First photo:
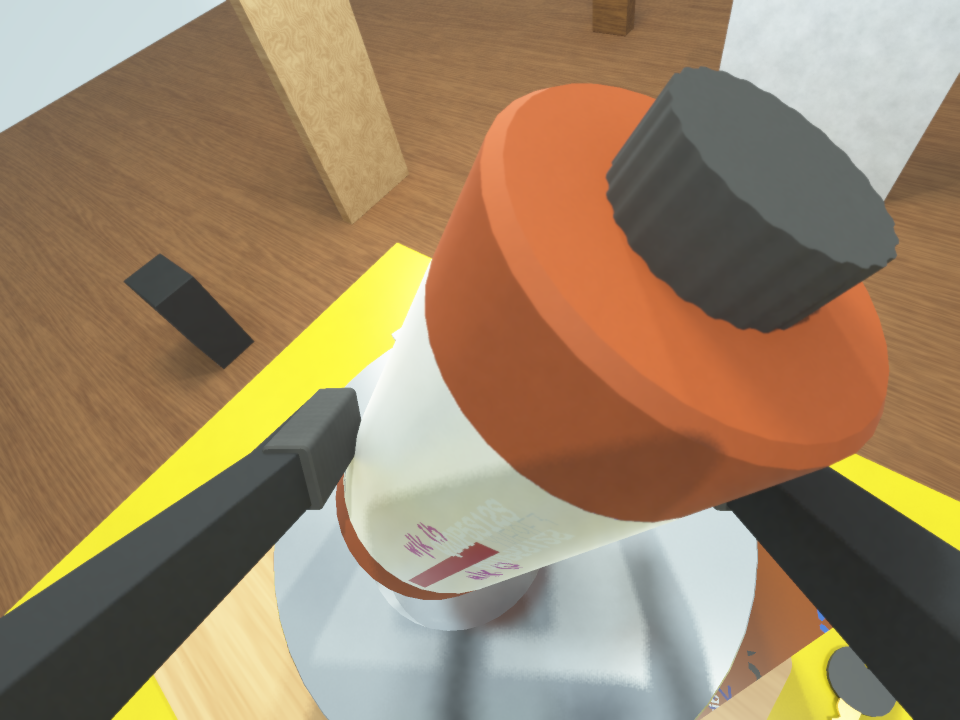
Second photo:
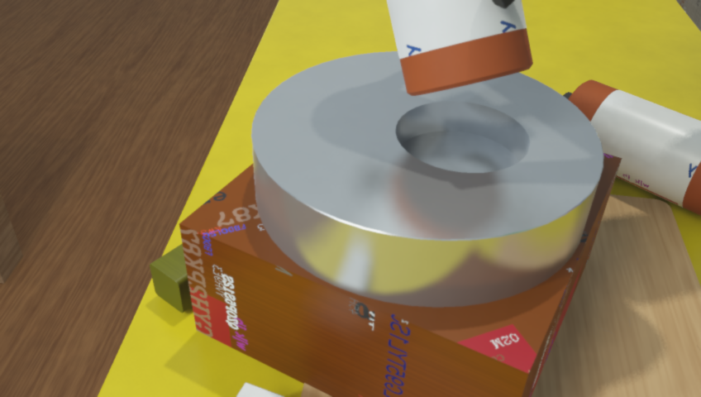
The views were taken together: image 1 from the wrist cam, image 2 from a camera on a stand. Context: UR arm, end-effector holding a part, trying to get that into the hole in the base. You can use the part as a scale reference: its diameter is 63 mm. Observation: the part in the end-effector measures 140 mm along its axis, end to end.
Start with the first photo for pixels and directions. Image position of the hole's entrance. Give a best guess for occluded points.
[455, 526]
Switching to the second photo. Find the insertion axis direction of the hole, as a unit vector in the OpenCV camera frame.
[-0.03, 0.79, 0.61]
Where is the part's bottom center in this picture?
[469, 82]
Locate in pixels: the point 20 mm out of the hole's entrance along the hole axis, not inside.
[467, 100]
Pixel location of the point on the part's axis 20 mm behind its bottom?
[461, 42]
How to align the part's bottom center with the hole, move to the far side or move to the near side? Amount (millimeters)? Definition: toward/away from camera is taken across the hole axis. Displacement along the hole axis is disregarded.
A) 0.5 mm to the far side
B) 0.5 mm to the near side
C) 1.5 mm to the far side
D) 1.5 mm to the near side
C
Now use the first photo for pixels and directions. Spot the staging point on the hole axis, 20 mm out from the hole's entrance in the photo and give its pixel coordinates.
[442, 510]
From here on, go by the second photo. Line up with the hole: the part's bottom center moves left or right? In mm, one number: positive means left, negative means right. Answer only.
-0.2
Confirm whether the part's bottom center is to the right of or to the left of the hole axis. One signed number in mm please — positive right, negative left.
-0.2
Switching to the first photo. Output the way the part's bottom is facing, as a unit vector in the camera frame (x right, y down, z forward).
[-0.36, 0.49, 0.79]
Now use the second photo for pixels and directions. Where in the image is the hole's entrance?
[462, 134]
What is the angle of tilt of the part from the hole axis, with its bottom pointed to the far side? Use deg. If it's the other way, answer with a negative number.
-25
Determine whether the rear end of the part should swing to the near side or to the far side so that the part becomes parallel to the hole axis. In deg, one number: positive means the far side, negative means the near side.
-25
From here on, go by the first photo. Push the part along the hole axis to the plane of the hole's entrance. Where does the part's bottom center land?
[453, 523]
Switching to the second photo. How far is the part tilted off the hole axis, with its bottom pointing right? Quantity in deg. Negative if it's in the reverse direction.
20
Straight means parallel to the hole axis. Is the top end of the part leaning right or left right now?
Left
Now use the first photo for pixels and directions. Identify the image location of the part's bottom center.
[431, 497]
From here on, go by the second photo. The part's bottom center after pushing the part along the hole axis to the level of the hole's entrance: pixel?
[461, 135]
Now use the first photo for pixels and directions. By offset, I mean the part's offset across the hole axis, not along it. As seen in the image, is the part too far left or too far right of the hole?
Too far left
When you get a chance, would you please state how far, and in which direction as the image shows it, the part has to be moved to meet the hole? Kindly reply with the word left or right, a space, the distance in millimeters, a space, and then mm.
right 0.9 mm
